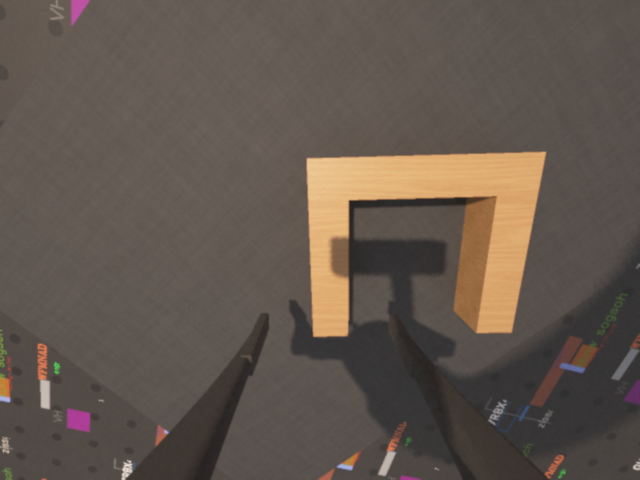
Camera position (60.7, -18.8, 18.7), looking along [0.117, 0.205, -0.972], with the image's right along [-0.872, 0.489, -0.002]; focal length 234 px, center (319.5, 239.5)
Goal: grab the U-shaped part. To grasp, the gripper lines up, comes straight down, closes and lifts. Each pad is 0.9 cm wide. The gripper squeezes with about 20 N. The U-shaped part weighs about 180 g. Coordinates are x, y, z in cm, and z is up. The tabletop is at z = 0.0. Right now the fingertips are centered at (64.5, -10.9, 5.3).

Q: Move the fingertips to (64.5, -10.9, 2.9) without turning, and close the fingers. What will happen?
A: It's held firmly, and lifts cleanly.
